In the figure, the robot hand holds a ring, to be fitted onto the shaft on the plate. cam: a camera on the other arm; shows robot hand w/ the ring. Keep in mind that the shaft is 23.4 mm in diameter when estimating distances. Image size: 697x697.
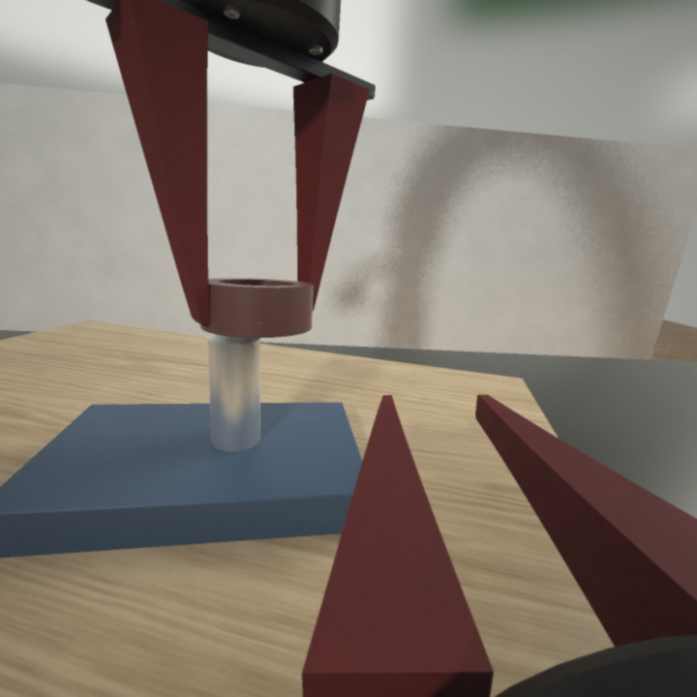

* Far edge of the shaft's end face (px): (234, 330)
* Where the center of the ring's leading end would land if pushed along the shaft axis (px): (258, 337)
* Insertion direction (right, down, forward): [-0.07, 0.96, 0.29]
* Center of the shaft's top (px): (234, 337)
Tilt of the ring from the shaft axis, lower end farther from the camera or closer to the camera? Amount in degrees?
3° closer
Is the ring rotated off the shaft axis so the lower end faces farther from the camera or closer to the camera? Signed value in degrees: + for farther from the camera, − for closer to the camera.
-3
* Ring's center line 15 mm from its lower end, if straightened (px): (257, 294)
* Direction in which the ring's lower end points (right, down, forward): [-0.05, 0.97, 0.24]
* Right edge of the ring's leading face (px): (311, 326)
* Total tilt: 3°
